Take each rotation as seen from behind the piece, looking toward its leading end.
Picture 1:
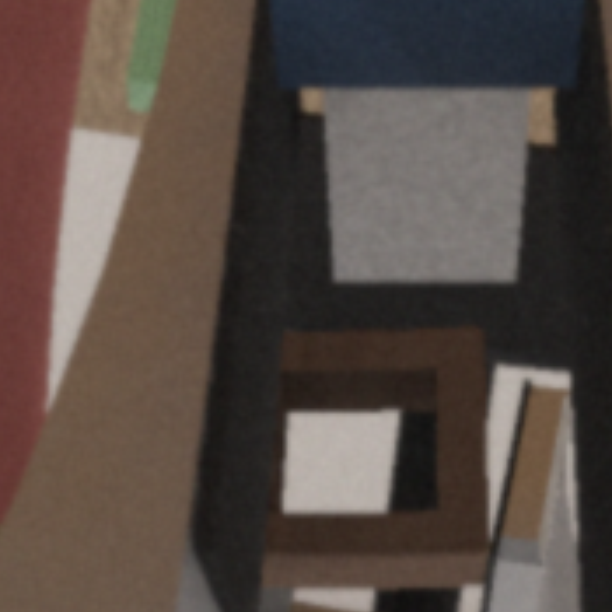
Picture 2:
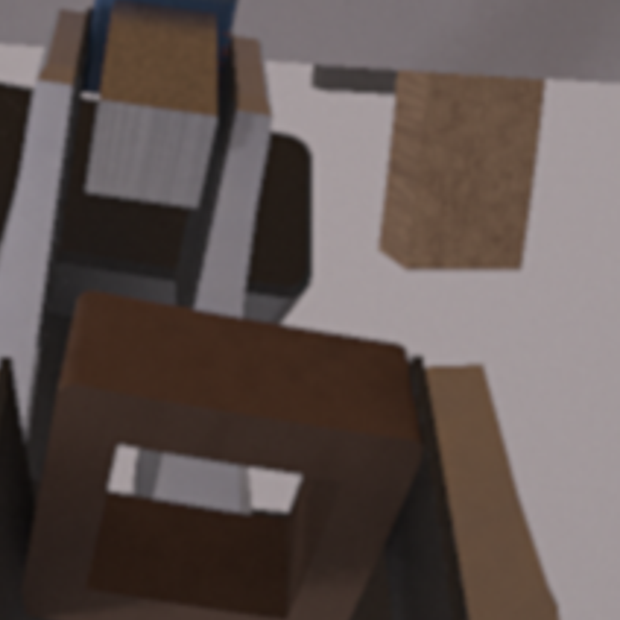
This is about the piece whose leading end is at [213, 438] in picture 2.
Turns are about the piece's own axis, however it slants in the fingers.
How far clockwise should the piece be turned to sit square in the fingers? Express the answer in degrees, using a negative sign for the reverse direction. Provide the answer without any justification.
-12
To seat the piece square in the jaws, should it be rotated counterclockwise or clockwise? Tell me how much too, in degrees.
12 degrees counterclockwise
